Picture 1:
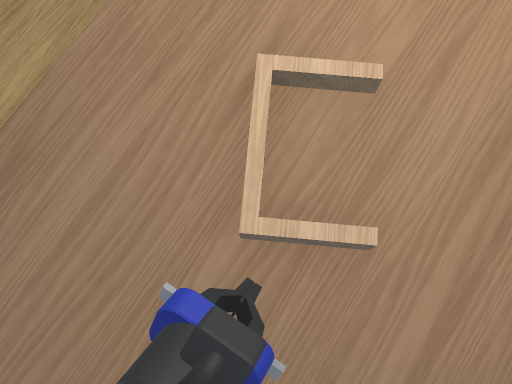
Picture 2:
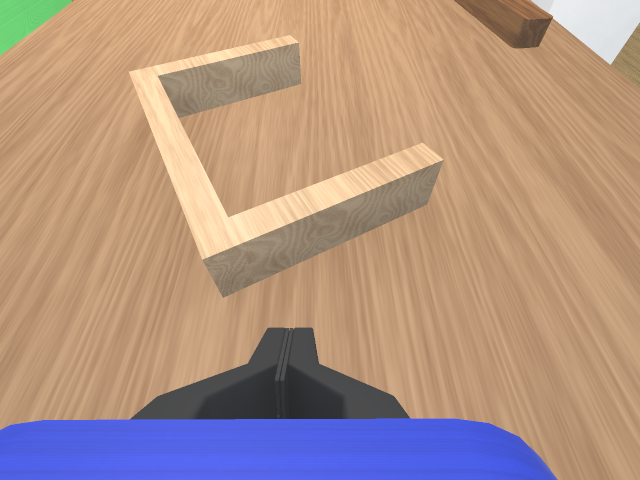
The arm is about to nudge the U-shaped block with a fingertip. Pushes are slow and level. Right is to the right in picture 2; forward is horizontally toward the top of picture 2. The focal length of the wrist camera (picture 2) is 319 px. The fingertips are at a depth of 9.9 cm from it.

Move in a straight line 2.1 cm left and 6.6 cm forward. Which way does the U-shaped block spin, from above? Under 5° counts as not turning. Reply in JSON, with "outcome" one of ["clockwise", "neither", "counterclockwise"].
{"outcome": "neither"}

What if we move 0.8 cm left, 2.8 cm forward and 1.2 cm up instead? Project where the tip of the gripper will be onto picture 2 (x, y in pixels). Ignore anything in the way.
(268, 266)

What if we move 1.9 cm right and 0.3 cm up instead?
(352, 358)
